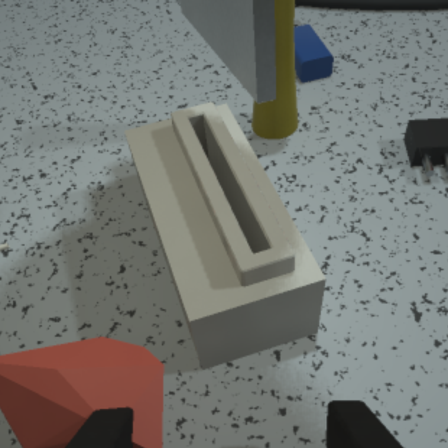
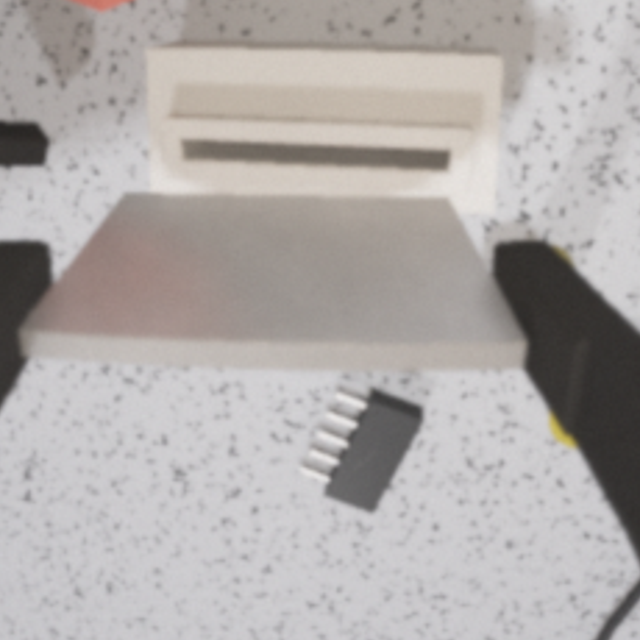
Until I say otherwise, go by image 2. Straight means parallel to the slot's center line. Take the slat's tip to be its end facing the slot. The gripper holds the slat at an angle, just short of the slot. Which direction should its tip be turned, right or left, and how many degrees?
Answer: Right, 8 degrees
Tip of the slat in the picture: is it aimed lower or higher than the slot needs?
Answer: higher
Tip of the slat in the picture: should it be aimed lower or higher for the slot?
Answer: lower
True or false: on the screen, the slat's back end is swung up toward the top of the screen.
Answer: False
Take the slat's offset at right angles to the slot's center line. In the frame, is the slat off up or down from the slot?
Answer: down
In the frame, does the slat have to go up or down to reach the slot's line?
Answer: It has to go up in the frame.
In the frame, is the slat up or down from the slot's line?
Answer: It's down from the line in the frame.
